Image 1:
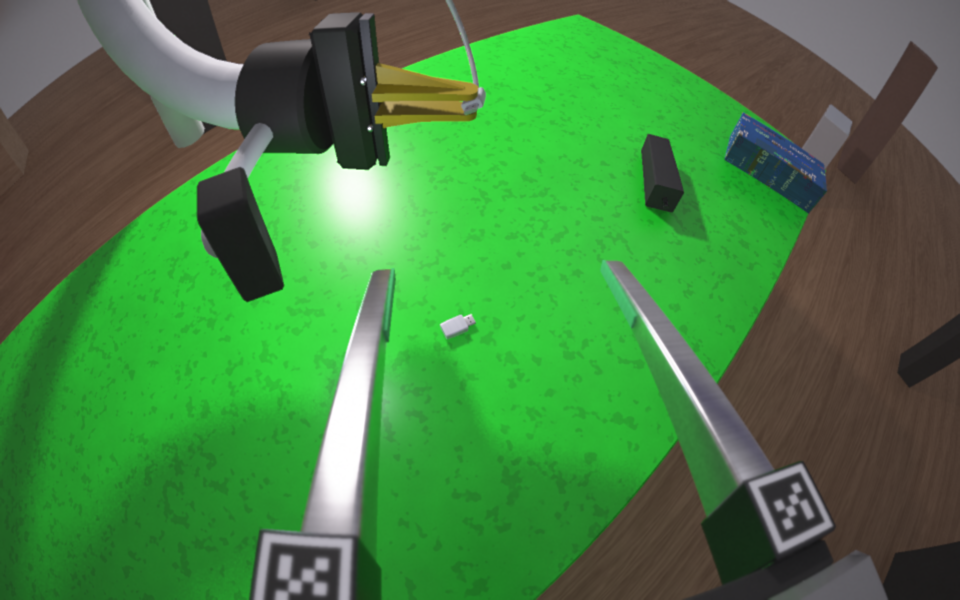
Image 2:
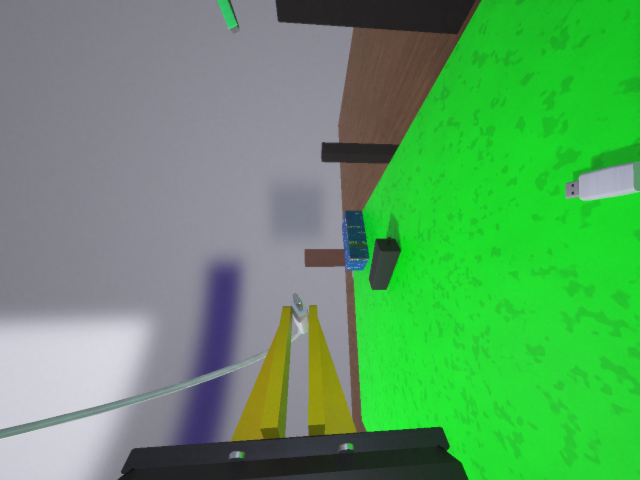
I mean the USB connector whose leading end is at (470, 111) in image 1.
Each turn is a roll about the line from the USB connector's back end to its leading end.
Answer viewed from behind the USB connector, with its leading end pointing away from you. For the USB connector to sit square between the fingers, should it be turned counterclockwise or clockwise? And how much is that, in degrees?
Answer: Counterclockwise, 29°

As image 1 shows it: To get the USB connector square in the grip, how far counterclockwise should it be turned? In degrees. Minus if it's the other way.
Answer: -29

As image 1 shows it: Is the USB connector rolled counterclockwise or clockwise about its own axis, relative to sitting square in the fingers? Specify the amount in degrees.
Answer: Counterclockwise, 29°
